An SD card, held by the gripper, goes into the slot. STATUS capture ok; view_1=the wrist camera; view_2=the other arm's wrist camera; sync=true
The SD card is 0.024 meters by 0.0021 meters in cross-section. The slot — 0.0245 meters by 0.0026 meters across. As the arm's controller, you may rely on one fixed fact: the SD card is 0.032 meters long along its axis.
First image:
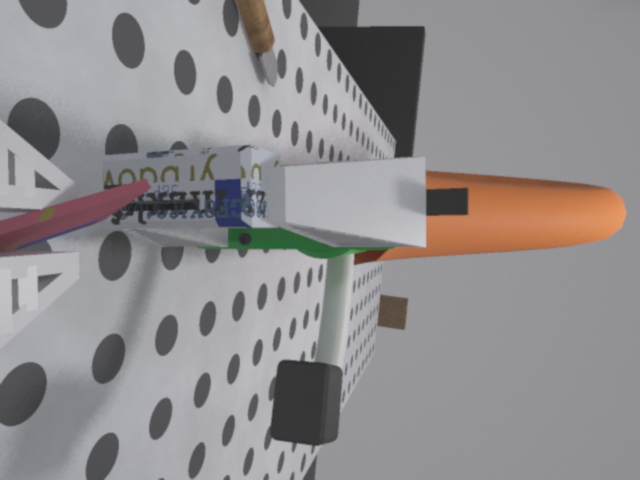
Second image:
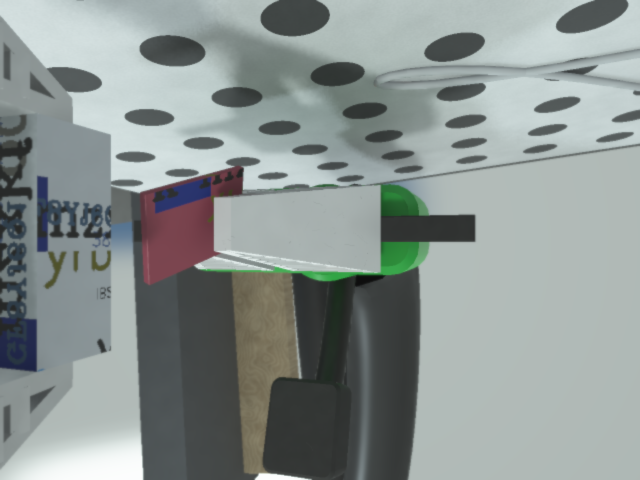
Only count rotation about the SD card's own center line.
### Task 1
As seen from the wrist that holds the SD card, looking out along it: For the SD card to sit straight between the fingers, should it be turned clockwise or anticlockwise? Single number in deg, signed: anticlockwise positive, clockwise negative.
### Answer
-16
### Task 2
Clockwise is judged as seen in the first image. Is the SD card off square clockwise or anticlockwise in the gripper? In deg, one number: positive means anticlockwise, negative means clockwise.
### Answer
16
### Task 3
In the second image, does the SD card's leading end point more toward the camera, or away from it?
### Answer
Toward
